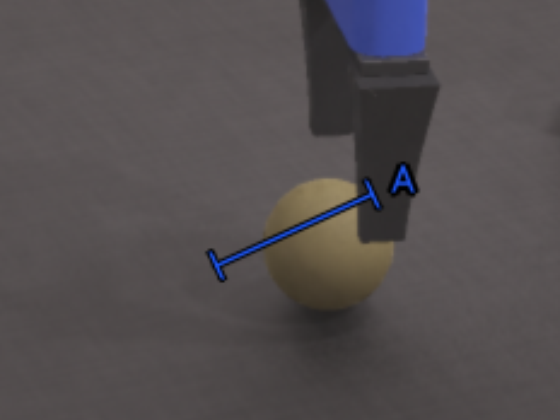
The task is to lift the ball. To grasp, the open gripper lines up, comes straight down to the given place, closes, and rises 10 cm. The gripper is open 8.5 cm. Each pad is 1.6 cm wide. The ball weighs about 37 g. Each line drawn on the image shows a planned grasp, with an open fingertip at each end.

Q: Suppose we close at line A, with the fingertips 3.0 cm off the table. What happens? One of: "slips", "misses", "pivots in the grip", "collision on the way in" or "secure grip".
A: secure grip
